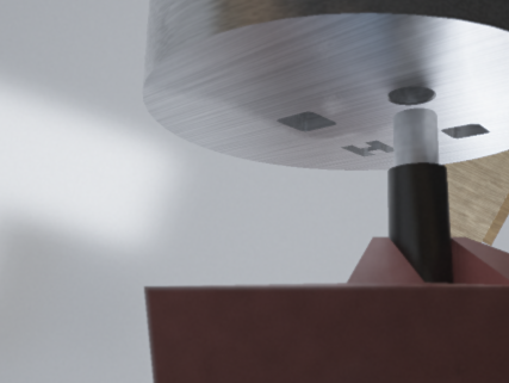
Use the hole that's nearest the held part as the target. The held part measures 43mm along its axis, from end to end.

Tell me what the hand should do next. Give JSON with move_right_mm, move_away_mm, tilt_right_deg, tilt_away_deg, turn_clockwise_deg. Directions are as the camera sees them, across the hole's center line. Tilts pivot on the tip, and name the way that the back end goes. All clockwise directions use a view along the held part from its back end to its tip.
{"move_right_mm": -0.7, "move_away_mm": -2.6, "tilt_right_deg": -2, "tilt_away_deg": 1, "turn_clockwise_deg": 0}
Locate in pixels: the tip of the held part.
[414, 115]
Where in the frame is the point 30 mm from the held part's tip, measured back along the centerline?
[420, 267]
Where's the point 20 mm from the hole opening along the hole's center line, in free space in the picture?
[410, 198]
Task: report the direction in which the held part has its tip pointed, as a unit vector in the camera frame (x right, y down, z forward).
[0.00, -0.99, 0.16]
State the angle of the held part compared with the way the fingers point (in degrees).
64.5 degrees
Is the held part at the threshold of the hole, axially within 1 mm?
No
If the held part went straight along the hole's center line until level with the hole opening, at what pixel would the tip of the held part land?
[414, 101]
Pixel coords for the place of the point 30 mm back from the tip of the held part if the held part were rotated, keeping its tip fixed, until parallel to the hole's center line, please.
[414, 268]
